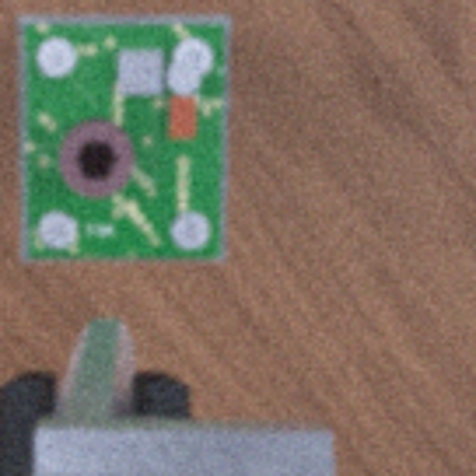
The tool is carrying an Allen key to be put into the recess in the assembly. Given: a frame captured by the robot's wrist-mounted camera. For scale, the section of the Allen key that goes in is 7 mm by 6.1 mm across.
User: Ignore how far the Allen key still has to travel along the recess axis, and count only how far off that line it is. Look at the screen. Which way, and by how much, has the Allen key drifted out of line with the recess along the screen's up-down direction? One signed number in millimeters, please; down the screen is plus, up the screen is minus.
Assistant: +14.9 mm

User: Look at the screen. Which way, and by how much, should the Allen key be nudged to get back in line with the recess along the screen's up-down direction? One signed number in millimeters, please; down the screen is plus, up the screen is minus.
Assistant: -14.9 mm

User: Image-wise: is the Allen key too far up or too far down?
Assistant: Too far down

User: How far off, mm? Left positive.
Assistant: -1.6 mm

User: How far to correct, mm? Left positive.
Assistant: 1.6 mm

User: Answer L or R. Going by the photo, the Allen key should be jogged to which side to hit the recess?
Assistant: L

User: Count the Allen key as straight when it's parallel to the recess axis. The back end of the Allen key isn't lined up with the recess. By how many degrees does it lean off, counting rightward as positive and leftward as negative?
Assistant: -2°

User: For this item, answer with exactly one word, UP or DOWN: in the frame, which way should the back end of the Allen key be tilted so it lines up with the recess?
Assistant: DOWN

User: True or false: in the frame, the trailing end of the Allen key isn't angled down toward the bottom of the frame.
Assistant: True
